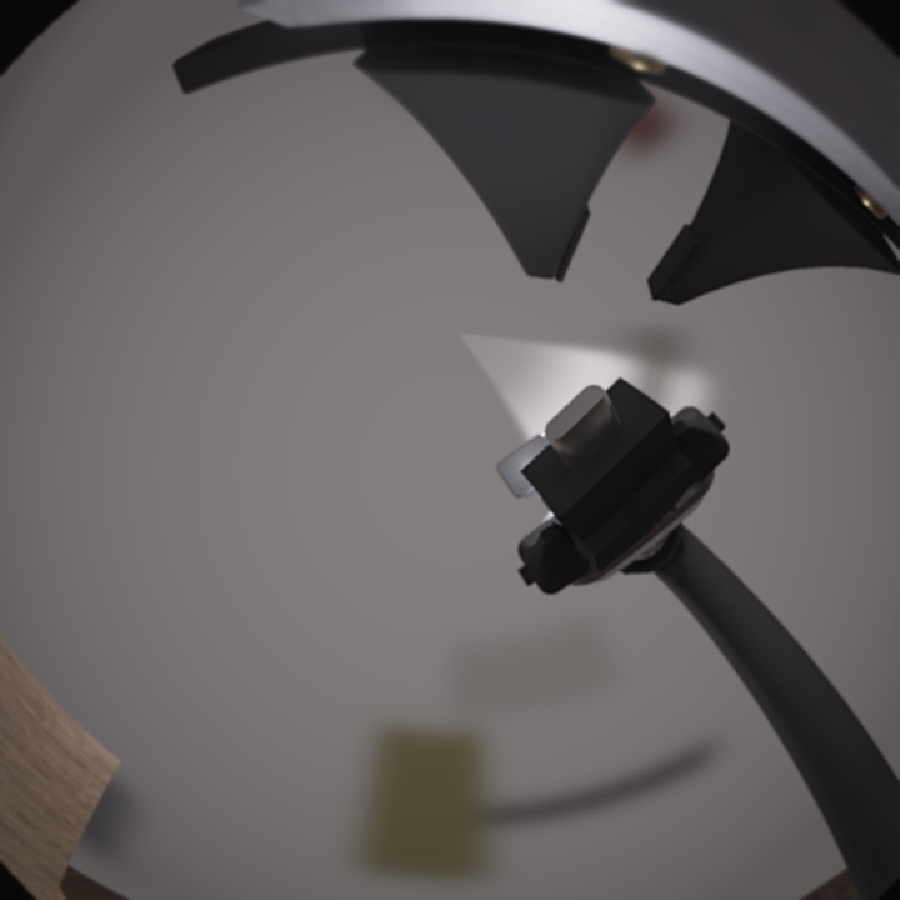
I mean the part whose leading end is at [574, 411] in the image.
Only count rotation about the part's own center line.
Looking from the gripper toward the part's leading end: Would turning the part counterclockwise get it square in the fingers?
Yes

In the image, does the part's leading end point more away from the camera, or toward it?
Toward

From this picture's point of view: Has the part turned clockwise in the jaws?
No

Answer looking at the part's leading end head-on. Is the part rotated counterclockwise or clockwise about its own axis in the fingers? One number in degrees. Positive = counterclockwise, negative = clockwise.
6
